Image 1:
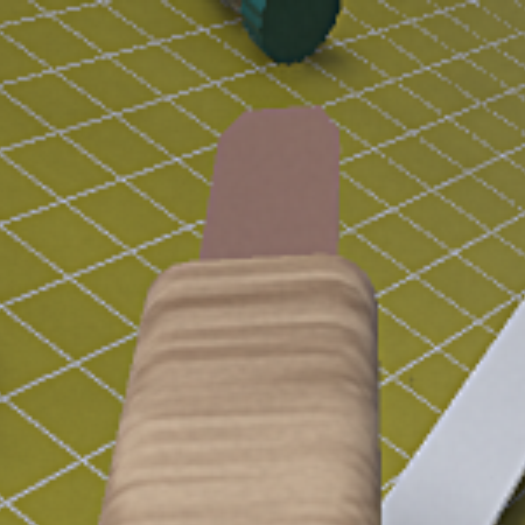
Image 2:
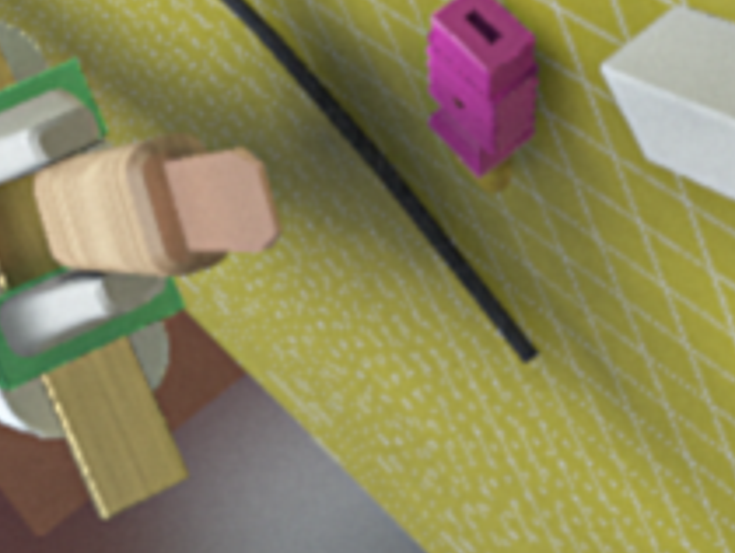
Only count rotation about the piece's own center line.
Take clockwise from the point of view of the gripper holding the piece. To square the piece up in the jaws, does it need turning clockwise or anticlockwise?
clockwise

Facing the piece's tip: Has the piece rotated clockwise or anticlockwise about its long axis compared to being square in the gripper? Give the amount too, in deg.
clockwise, 7.5°

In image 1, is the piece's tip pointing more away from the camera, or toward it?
away
